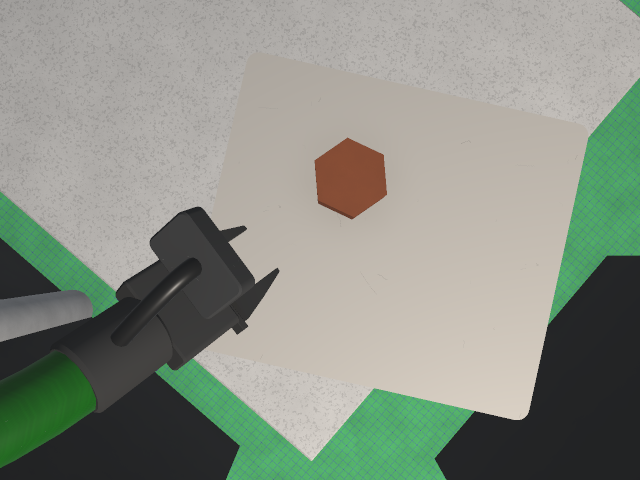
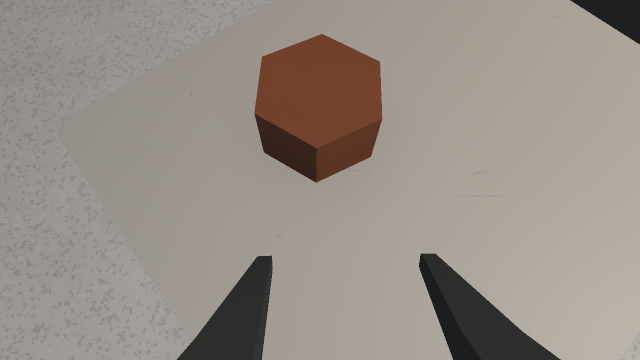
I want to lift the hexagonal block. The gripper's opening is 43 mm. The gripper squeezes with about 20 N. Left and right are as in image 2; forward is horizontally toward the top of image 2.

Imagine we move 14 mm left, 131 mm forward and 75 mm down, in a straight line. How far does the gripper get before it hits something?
About 107 mm
